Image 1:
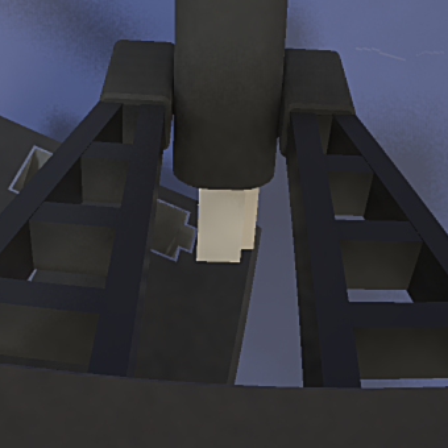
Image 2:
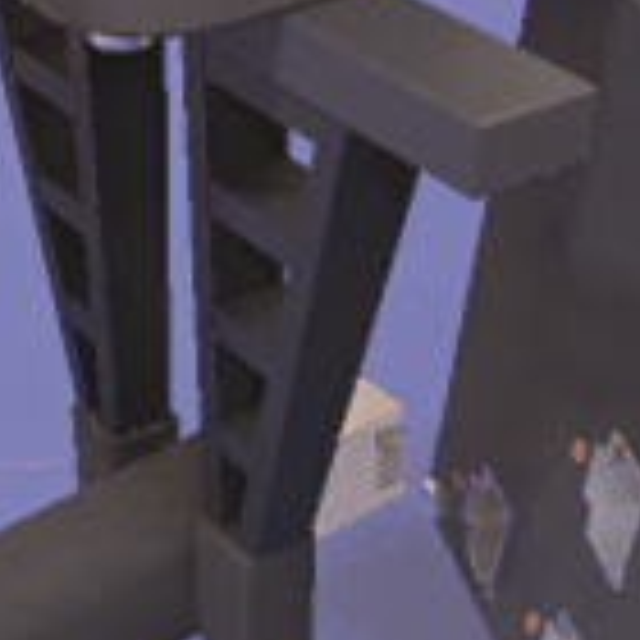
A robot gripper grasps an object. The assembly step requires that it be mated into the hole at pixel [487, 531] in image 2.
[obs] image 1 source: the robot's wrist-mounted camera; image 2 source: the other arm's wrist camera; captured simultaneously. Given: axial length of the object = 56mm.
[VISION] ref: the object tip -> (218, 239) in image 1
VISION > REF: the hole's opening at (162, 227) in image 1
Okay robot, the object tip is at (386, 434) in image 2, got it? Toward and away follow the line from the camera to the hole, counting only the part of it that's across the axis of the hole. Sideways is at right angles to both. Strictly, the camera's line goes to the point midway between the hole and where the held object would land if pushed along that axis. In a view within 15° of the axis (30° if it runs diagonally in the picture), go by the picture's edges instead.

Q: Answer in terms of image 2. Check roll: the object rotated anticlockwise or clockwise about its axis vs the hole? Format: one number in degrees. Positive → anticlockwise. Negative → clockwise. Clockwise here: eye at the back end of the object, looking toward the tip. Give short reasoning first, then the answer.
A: Across its tip, its midline runs from (384, 390) to (388, 476)
Matched to the hole, that would run from (388, 394) to (384, 473)
So it's rolled about 7° anticlockwise
Answer: 7
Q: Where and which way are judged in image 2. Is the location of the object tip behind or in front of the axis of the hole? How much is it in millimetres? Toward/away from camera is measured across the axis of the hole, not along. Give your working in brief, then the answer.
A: Image 2: tip at (386, 434), hole at (487, 531)
Image 1: tip at (218, 239), hole at (162, 227)
Let g be the gap along the axis, d the offset away from image 2's camera, and s the offset downward in image 2
s ≈ -11.8 mm
In image 2 it looks 9.5 mm out along the axis: 0.93 g + 0.36 d + 0.01 s = 9.5
In image 1 it looks 8.8 mm across the axis (right is positive): 0.63 d - 0.77 s = 8.8
Solving: g = 10.5 mm, d = -0.5 mm
Answer: 0.5 mm in front
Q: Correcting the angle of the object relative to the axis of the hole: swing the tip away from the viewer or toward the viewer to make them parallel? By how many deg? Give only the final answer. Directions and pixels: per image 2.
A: 11° toward
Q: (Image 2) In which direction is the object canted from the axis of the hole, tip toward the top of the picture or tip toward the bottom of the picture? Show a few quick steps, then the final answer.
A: Tip at (386, 434)
30 mm back along its center line: (157, 554)
If it were straight, that would be at (116, 465)
The difference has a component of 93.0 px toward the bottom of the picture
At about 9.59 px/mm, that's 93.0 / 9.59 = 9.7 mm
Its back end leans asin(9.7 / 30) = 19° that way, so its tip points toward the top of the picture
Answer: up
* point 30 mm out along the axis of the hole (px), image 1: (229, 99)
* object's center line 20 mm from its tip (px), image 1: (224, 130)
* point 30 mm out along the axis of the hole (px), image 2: (224, 564)
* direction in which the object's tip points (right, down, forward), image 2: [0.83, -0.45, 0.33]
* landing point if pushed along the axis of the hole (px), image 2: (478, 424)
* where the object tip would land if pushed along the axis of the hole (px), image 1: (193, 279)
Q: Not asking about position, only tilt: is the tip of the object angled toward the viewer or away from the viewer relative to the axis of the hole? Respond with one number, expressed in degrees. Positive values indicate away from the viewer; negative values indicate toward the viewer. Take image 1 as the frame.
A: -3
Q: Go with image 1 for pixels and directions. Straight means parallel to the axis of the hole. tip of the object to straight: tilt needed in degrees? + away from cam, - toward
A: +3°
